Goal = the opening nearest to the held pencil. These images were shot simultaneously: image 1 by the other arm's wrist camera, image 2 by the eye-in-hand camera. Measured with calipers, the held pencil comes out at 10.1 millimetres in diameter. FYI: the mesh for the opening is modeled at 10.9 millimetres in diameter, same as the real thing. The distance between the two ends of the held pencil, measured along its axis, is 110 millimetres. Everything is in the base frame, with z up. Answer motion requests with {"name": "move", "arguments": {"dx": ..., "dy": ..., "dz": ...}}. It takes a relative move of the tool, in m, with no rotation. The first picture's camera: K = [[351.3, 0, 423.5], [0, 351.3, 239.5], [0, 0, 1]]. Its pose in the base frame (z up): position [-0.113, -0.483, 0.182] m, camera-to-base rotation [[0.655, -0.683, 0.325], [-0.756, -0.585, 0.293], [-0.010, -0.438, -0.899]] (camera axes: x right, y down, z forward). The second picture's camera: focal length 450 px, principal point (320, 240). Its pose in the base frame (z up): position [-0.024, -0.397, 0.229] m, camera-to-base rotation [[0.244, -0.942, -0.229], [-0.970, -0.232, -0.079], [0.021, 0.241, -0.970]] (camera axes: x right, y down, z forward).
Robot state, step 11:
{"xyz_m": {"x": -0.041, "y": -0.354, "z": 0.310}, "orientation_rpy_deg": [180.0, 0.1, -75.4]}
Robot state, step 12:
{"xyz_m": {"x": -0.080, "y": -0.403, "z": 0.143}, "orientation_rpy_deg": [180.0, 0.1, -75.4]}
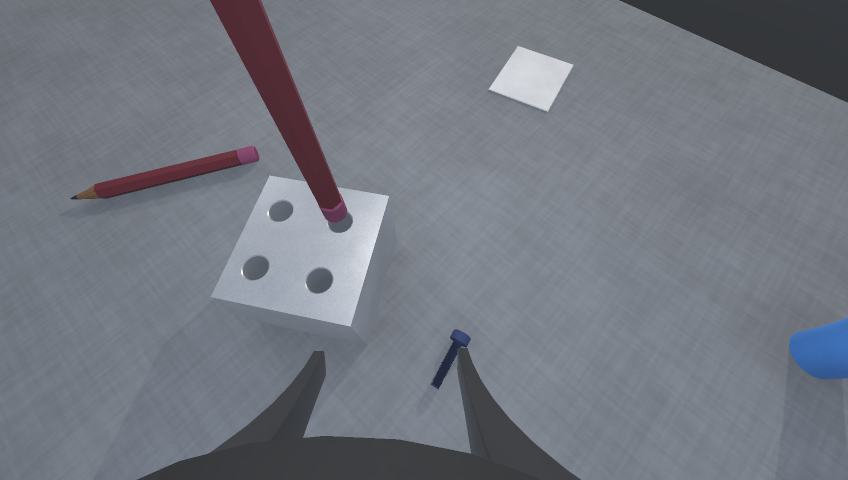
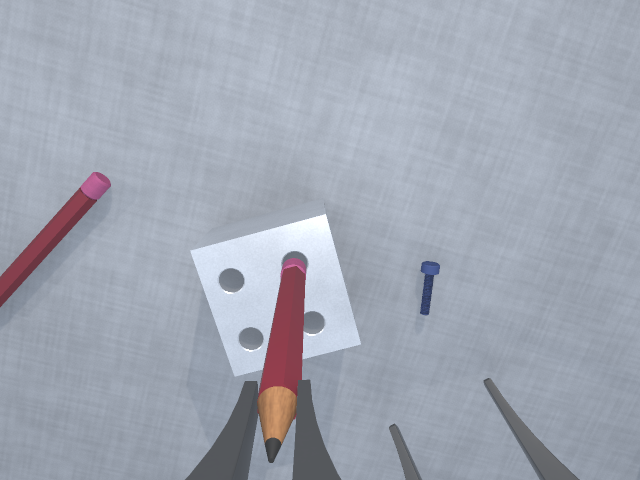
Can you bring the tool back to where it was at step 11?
{"name": "move", "arguments": {"dx": 0.039, "dy": 0.049, "dz": 0.167}}
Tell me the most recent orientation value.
[180.0, 0.1, -75.4]
